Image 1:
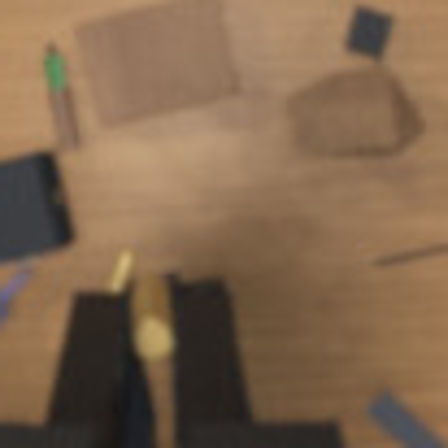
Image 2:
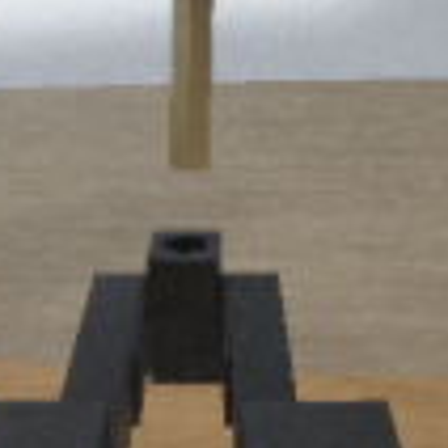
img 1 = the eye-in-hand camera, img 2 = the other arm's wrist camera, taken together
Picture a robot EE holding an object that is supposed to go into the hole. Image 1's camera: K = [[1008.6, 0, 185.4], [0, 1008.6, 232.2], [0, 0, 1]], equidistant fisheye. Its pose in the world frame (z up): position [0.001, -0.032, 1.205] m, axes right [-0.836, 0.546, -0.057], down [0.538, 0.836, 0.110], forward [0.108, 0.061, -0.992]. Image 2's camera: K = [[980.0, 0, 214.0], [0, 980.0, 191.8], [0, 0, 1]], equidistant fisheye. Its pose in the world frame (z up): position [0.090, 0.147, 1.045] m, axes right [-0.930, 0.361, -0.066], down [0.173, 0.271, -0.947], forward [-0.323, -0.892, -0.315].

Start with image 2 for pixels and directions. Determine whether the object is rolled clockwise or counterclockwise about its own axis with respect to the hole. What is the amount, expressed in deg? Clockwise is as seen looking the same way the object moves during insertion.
Unclear from this view: probably between 20° clockwise and 9° counterclockwise. A closer look or another angle would help.
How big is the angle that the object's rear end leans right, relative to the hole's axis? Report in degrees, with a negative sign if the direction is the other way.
1
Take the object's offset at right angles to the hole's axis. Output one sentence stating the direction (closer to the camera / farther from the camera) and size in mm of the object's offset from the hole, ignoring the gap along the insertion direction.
The object is 8.8 mm farther from the camera.
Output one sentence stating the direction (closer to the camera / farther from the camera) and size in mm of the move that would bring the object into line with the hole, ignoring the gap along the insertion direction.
Move it 8.8 mm closer to the camera.
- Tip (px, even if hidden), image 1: [151, 291]
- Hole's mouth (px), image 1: [157, 321]
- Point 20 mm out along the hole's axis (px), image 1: [155, 339]
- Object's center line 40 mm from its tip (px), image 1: [153, 336]
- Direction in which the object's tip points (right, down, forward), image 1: [-0.04, -0.14, 0.99]
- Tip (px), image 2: [190, 165]
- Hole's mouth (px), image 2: [185, 244]
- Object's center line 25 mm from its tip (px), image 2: [192, 28]
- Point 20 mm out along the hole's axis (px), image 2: [184, 133]
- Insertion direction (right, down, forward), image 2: [0.00, 0.95, 0.32]
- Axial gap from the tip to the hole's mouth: 11.7 mm
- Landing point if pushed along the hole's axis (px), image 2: [190, 226]
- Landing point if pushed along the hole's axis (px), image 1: [152, 283]
